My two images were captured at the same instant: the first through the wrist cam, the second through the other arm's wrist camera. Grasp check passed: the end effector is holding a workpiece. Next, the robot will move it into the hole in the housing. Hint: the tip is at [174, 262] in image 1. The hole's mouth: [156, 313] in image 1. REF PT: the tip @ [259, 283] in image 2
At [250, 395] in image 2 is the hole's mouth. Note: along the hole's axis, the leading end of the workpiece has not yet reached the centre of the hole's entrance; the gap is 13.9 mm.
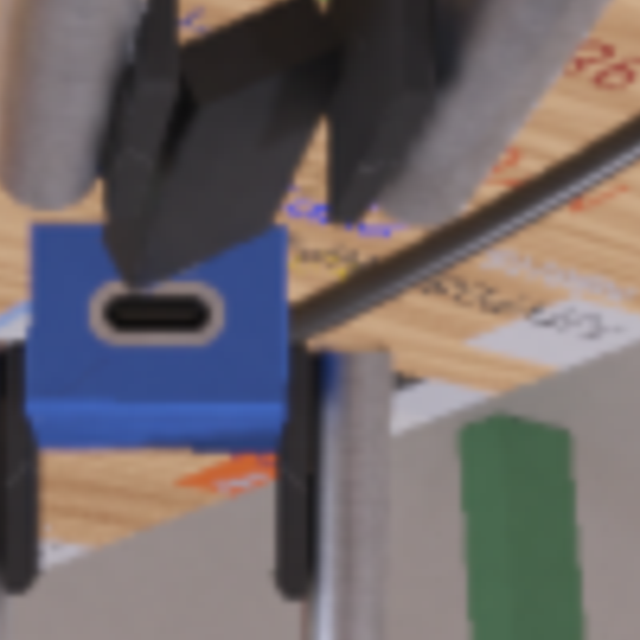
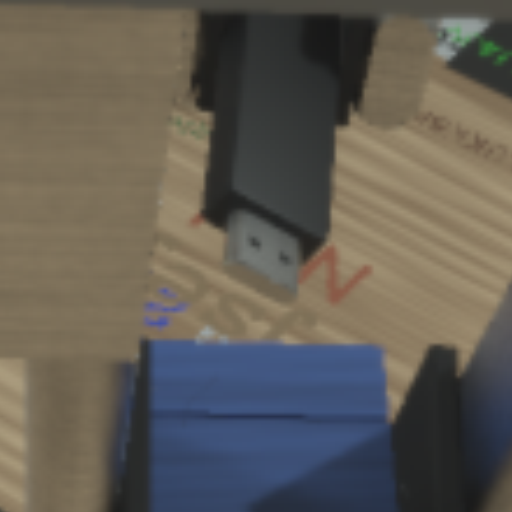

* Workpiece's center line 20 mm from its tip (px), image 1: [207, 176]
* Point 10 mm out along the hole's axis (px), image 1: [155, 286]
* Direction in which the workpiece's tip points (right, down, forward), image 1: [-0.05, 0.22, 0.97]
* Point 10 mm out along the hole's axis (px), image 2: [246, 308]
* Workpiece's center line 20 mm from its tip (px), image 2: [273, 138]
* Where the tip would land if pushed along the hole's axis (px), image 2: [265, 402]
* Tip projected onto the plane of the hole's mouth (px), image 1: [175, 302]
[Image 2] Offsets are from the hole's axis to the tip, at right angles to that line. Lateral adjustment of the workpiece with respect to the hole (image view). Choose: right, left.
Left
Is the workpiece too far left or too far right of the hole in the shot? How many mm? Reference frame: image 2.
Right, 1.4 mm
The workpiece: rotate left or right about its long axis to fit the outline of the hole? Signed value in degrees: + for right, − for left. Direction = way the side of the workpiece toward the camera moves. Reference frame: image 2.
-28
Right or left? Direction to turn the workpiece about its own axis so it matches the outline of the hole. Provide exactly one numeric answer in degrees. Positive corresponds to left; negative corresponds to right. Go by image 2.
+28
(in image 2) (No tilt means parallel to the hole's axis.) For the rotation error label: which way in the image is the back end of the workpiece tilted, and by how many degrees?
Right, 6°
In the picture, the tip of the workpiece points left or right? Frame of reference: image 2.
left
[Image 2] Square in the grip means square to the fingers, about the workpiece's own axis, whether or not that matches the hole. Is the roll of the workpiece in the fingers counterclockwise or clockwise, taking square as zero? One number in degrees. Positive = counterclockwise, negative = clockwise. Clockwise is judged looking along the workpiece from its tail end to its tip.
+28
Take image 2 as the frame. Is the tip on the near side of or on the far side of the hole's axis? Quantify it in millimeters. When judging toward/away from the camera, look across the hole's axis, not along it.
1.2 mm to the far side
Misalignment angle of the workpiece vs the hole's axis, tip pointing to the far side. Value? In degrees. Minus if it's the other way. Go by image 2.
-5
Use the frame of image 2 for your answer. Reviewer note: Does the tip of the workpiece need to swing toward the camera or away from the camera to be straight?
The tip needs to swing 5° away from the camera.
